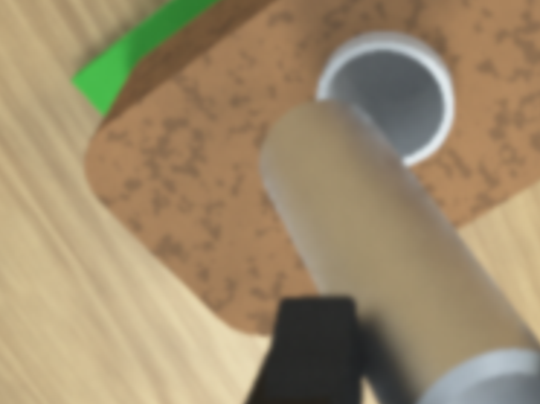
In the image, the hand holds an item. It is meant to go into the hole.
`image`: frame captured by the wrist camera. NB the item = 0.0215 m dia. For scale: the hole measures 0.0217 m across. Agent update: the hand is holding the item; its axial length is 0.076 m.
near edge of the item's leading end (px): (324, 104)
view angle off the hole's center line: 25°
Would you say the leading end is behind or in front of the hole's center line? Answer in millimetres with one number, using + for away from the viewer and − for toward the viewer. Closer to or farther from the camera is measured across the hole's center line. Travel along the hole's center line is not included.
4.1
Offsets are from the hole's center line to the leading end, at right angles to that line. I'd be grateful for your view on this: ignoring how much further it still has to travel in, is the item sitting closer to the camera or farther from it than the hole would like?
farther
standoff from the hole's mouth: 13.7 mm
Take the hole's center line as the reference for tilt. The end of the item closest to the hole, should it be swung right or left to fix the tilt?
It should be swung right.
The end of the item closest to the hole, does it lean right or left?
It leans left.
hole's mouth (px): (385, 107)
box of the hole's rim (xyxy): [324, 49, 445, 161]
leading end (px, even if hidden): (319, 153)
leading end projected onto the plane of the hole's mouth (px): (325, 118)
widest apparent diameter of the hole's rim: 121 px
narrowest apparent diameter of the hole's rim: 110 px
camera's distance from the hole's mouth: 19.9 cm
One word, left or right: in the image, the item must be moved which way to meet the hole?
right
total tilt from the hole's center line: 21°
